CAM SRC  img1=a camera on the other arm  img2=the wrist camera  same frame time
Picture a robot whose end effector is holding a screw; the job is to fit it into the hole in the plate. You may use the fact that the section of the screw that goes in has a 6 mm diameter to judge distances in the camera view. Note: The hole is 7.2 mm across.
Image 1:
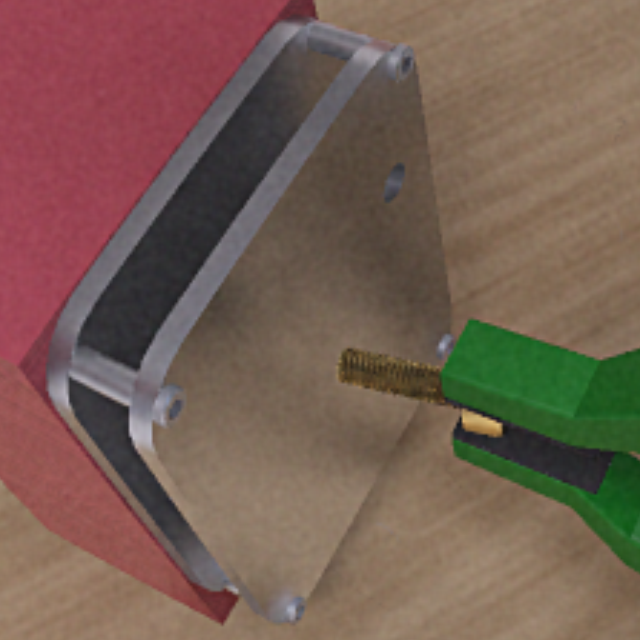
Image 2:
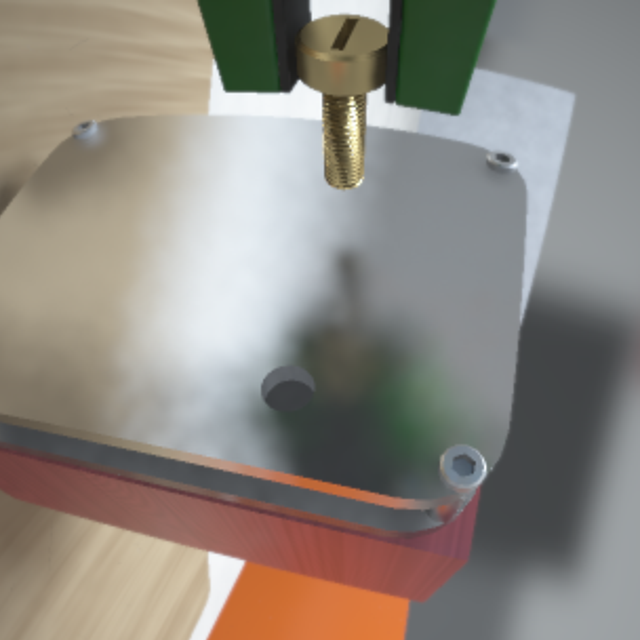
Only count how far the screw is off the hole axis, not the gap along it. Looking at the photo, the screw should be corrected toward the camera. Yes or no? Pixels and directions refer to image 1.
No

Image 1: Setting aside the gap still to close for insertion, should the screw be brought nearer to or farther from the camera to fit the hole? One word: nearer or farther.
farther

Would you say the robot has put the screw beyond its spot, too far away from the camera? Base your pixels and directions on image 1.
No

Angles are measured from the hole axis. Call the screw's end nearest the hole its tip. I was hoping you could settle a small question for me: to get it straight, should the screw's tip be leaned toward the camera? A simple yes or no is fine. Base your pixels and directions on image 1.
No

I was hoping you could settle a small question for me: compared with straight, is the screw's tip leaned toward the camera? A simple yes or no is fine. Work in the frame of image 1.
Yes

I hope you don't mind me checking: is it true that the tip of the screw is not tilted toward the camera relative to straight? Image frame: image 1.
No

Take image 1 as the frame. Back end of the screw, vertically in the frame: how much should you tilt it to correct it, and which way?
10°, down

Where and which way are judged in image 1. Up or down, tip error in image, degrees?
Down 10°

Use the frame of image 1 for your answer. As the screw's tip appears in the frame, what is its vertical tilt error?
Tip tilted down

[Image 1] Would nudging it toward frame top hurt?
No

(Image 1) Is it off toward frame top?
No
